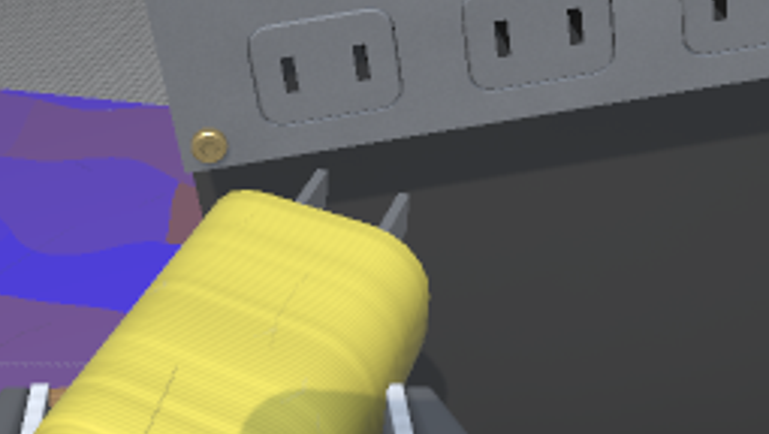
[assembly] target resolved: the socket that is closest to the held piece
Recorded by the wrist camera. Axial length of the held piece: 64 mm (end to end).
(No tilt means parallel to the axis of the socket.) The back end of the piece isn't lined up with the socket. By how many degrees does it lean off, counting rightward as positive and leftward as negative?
-27°
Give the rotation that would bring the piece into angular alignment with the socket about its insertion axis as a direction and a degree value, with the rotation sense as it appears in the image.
anticlockwise 11 deg
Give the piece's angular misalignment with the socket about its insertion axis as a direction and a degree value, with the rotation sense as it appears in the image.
clockwise 11 deg
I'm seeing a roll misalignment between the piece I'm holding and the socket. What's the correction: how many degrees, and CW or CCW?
11° CCW
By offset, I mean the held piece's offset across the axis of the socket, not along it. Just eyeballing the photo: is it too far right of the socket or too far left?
It's too far right.
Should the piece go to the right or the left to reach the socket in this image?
The left
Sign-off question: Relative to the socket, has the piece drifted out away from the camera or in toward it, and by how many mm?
Out away from the camera, 3.2 mm
